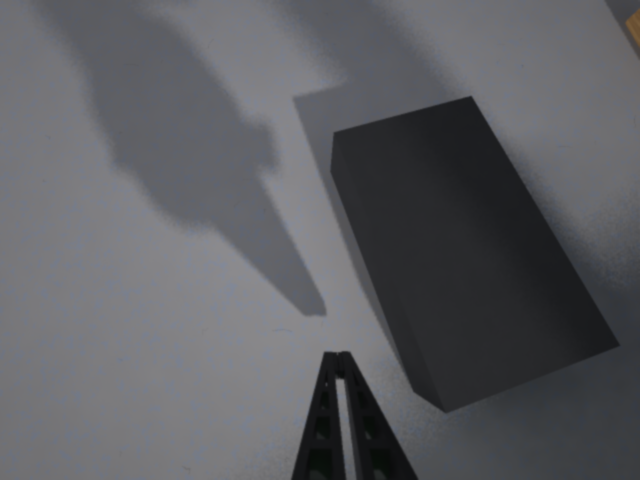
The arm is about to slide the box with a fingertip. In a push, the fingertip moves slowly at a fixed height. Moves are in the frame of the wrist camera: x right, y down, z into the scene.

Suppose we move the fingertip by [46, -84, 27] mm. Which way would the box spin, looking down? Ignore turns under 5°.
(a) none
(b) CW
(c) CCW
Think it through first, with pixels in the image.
The push goes from [337, 355] to [413, 192].
In the image, it goes mostly up.
The center of mass is at [443, 239].
The push's line passes left of the center of mass.
Pushing up, left of the center of mass, turns it clockwise.
Answer: b
